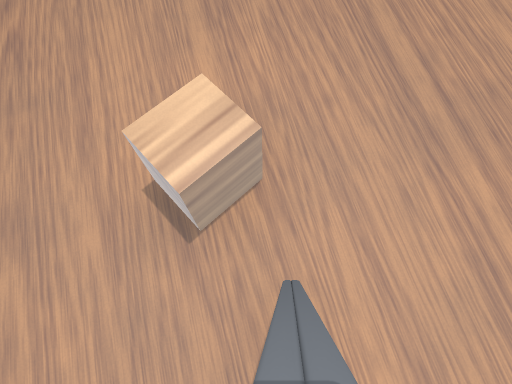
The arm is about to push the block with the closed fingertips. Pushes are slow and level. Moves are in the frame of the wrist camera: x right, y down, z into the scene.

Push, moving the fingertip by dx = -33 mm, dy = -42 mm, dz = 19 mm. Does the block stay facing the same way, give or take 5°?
Yes

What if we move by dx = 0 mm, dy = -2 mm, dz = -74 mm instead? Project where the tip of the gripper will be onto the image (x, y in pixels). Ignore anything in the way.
(329, 380)

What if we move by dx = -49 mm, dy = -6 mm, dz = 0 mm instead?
(165, 270)
